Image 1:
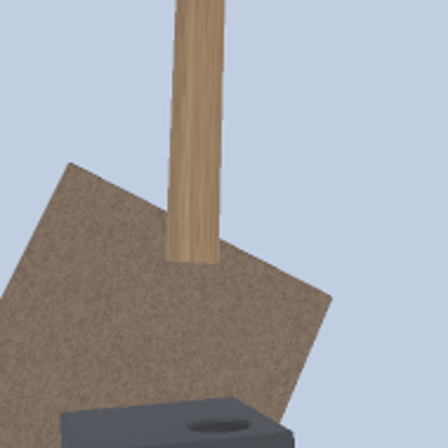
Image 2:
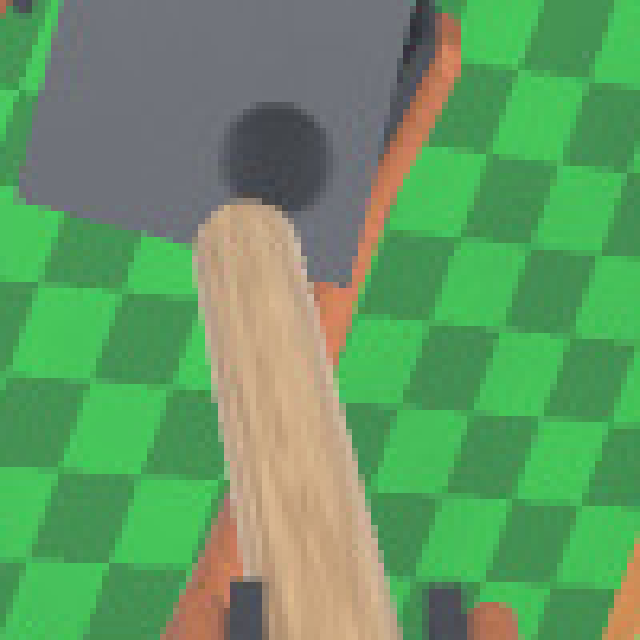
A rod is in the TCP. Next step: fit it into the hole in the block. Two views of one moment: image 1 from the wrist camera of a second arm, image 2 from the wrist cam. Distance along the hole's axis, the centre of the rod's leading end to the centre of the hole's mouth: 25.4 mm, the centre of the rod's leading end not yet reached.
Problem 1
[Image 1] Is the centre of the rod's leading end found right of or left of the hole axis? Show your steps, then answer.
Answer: Tip at (191, 262), hole at (219, 425)
Gap along the axis ≈ 25.4 mm
Pushed straight in, it lands at (203, 425)
Its miss has a component of 15.7 px left
Scale that way ≈ 6.16 px/mm
Offset = 15.7 / 6.16 = 2.5 mm
So: Left
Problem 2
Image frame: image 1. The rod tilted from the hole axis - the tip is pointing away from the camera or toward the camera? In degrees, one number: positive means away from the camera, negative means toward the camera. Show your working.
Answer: If it were straight, the rod would be seen about 87° from end-on
It's seen about 90° from end-on
Its back end leans 90 - 87 = 3° away from the camera, so its tip points toward the camera
So: -3
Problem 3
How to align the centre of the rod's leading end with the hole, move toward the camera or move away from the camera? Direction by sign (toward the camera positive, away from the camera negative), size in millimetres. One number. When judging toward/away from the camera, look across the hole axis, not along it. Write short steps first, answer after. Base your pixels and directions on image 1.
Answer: Image 1: tip at (191, 262), hole at (219, 425)
Image 2: tip at (246, 255), hole at (276, 161)
Let g be the gap along the axis, d the offset away from image 1's camera, and s the offset to the right in image 1
s ≈ -2.6 mm
In image 1 it looks 25.0 mm out along the axis: 0.98 g + 0.19 d = 25.0
In image 2 it looks 7.4 mm out along the axis: 0.34 g - 0.85 d + 0.41 s = 7.4
Solving: g = 25.5 mm, d = 0.2 mm
So: 0.2
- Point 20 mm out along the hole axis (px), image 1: (209, 295)
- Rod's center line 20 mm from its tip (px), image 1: (195, 143)
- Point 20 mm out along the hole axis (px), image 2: (273, 246)
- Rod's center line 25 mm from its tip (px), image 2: (276, 395)
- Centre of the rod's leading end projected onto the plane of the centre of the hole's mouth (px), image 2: (253, 147)
